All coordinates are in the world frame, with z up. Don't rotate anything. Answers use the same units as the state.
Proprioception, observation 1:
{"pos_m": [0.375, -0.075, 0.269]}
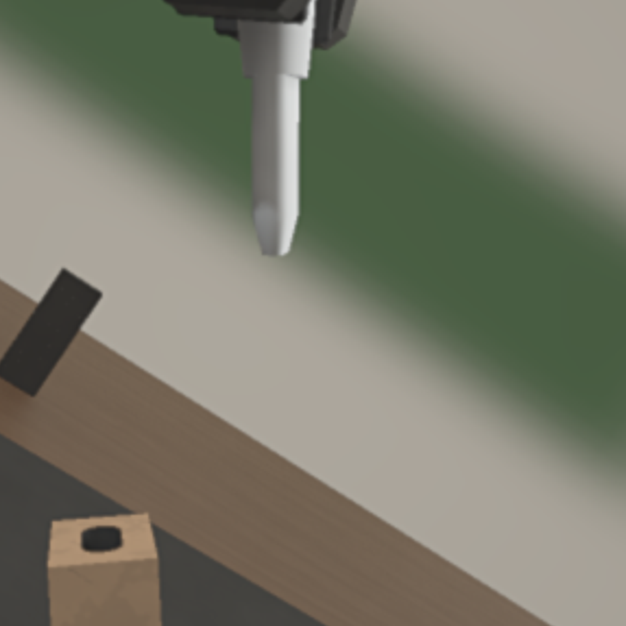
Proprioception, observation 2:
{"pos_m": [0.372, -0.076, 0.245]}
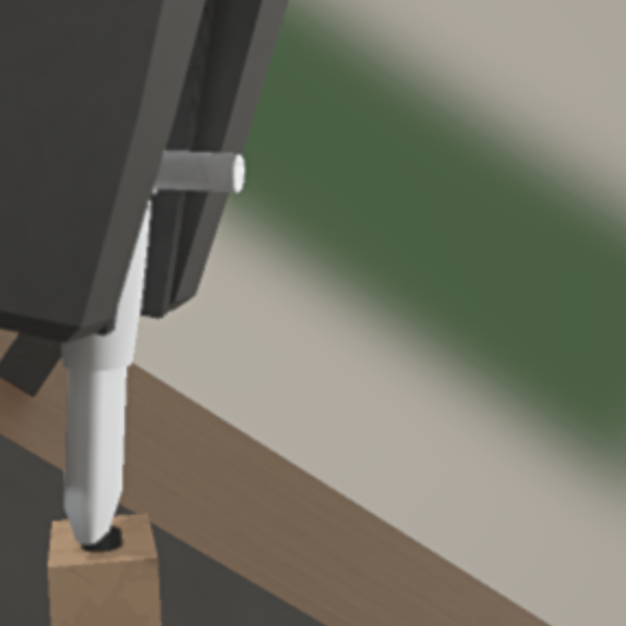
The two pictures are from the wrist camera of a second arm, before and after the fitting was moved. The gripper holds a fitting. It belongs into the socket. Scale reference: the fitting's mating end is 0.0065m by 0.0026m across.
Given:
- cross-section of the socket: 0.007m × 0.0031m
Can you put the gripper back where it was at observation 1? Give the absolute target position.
[0.375, -0.075, 0.269]
